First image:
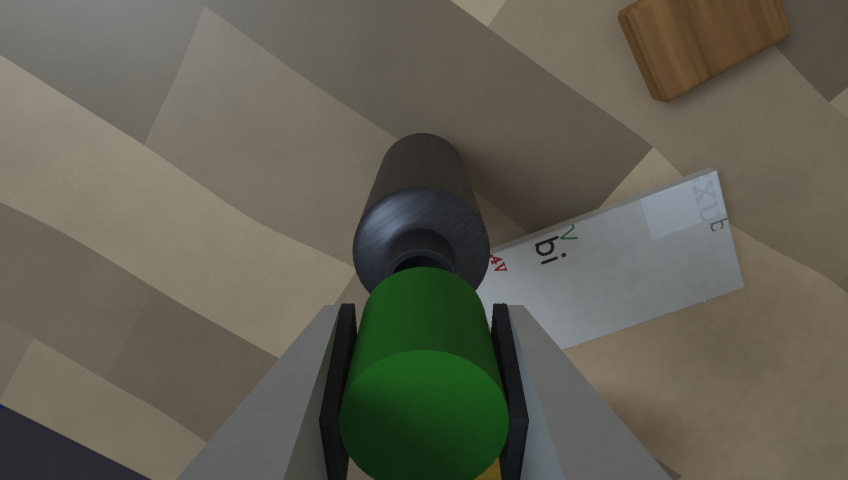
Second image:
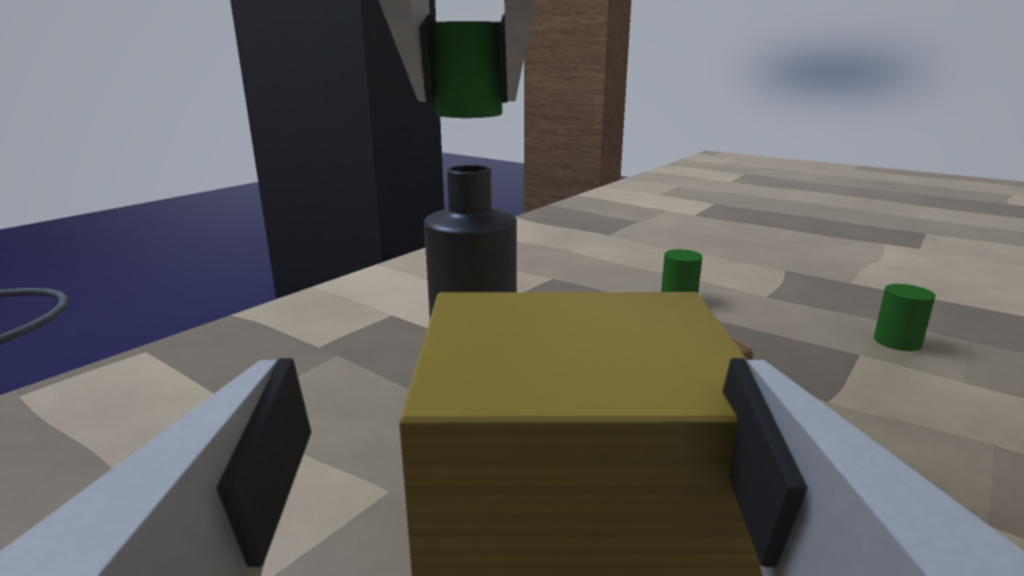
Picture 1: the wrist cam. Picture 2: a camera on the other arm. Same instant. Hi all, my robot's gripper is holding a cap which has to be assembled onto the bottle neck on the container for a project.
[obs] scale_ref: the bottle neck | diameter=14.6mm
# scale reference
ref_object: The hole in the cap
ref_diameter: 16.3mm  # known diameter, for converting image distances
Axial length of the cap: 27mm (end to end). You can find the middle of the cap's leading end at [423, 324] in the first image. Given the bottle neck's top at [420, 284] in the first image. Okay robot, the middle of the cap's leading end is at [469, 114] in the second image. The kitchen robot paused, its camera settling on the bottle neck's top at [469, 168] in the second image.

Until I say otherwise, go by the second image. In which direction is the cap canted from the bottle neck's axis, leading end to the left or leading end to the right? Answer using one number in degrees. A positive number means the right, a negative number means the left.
0
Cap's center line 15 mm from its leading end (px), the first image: [423, 372]
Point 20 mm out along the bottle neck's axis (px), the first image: [420, 332]
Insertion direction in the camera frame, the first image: [0.00, -0.32, 0.95]
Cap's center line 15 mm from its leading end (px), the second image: [468, 64]
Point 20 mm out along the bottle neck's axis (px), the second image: [467, 105]
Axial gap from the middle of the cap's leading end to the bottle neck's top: 17.1 mm
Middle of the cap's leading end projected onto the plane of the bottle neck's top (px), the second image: [470, 168]
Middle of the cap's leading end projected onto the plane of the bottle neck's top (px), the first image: [423, 284]

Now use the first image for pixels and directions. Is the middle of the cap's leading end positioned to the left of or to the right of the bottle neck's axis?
Right

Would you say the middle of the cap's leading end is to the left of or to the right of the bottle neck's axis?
Right
